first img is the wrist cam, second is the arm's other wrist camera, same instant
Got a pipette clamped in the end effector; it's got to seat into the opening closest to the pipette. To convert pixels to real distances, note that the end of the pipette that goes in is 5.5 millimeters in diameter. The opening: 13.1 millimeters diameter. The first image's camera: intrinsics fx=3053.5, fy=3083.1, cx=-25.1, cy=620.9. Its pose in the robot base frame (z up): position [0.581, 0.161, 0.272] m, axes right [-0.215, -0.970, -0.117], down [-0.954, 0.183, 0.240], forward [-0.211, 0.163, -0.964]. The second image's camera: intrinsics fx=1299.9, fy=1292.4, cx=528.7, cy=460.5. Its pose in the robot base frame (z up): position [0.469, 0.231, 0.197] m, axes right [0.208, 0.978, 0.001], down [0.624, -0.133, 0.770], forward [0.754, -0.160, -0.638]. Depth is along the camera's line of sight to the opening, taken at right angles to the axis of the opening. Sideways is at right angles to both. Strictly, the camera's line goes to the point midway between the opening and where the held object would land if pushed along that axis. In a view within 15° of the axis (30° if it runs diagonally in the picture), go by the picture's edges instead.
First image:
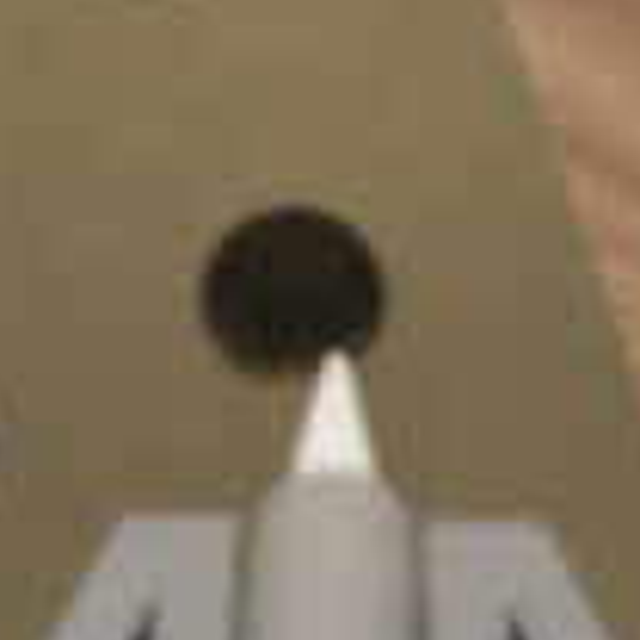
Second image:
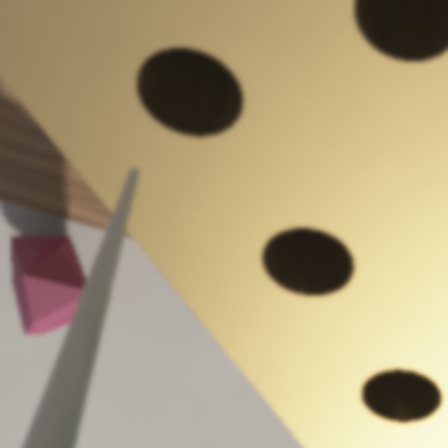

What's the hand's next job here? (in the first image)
Move the pipette 3.1 mm left. Then push it straight in.
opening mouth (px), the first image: [292, 300]
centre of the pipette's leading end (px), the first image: [336, 364]
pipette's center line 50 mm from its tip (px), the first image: [332, 529]
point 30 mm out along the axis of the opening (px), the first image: [283, 370]
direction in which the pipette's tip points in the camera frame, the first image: [0.12, -0.24, 0.96]
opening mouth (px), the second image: [190, 93]
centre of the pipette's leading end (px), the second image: [134, 170]
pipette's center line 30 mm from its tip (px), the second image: [76, 360]
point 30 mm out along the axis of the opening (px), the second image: [144, 255]
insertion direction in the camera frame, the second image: [0.00, -0.77, 0.64]
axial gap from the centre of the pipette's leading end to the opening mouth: 17.3 mm
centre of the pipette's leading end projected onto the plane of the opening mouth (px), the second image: [162, 82]
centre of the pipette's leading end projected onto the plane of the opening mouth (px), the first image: [337, 324]
